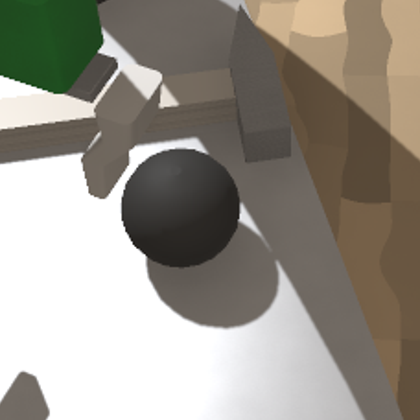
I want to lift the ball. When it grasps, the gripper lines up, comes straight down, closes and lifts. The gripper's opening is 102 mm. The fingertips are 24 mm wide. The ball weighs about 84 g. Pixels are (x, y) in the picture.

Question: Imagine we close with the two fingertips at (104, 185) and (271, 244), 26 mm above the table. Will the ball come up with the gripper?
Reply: Yes.
